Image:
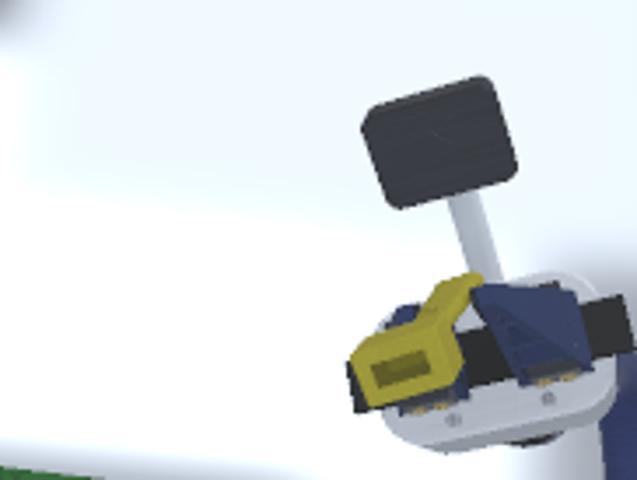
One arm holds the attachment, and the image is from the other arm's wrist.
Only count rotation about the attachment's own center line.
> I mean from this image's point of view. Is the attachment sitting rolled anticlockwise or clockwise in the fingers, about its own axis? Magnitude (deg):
anticlockwise, 5°
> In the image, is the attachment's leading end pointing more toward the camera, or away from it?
toward
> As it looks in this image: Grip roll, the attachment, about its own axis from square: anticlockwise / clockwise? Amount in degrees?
anticlockwise, 5°
